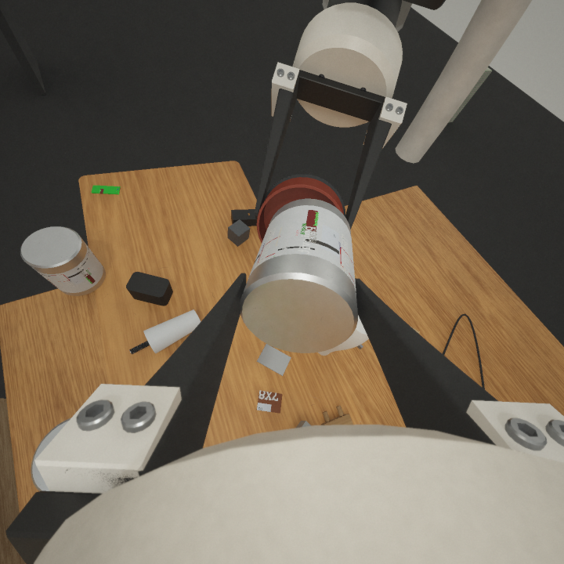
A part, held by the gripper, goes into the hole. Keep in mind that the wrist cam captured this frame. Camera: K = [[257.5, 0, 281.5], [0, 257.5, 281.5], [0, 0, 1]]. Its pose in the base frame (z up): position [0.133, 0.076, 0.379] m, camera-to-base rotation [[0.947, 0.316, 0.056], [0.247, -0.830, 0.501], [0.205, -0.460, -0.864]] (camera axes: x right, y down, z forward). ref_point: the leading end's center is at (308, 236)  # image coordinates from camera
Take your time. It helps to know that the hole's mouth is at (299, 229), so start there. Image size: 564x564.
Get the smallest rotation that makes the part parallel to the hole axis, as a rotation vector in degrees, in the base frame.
[-5, 0, -1]
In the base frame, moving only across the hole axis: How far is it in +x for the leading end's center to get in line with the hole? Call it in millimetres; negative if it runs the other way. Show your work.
Move right ≈ -7.4 mm, along [0.98, 0.07, 0.16]
Move away from the camera ≈ -1.0 mm, along [0.18, -0.38, -0.91]
x: -7.4 × 0.98 + -1.0 × 0.18 = -7.4 mm
Answer: -7.4
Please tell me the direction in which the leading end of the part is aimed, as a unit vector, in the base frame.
[-0.02, 0.95, -0.30]
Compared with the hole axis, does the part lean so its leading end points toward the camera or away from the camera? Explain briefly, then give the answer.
Leading end at (308, 236)
50 mm back along its center line: (302, 281)
If it were straight, that would be at (302, 275)
The difference has a component of 6.4 px away from the camera
At about 1.39 px/mm, that's 6.4 / 1.39 = 4.6 mm
Its tail end leans asin(4.6 / 50) = 5° that way, so its leading end points toward the camera
Answer: toward
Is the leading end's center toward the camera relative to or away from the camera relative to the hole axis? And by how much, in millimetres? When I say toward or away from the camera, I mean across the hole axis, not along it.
away, 1.0 mm
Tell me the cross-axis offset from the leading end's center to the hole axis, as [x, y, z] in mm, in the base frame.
[-7.5, -0.1, -0.3]
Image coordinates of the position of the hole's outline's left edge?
(259, 222)
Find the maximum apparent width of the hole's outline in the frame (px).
83 px
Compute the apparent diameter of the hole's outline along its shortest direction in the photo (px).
77 px
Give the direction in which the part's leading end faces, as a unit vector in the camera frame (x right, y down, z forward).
[0.15, -0.66, 0.74]
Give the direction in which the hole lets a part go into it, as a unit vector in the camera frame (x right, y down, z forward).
[0.15, -0.59, 0.80]
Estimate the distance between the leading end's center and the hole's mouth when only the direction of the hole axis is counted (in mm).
6.9 mm
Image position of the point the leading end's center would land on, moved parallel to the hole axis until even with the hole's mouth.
(309, 232)
